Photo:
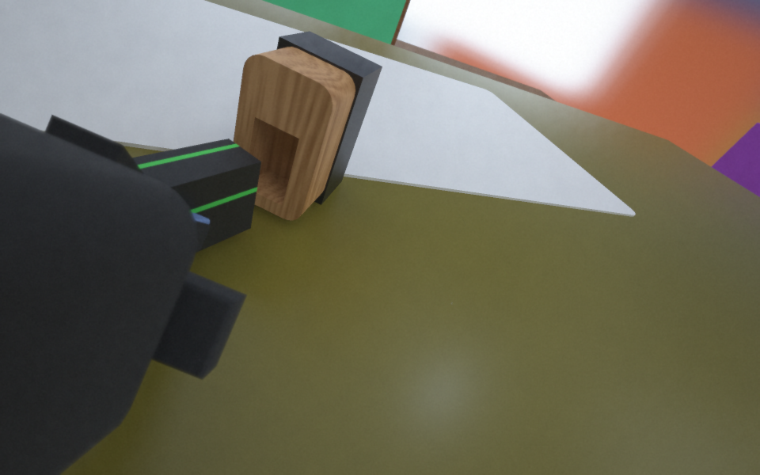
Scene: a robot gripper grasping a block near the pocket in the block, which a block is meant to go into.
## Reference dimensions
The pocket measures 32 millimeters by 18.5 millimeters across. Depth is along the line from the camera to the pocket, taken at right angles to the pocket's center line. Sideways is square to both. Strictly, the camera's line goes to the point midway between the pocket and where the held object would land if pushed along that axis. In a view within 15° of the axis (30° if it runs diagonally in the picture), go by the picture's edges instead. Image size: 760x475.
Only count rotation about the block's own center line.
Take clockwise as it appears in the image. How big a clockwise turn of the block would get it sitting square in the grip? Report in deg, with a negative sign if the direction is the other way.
1.8
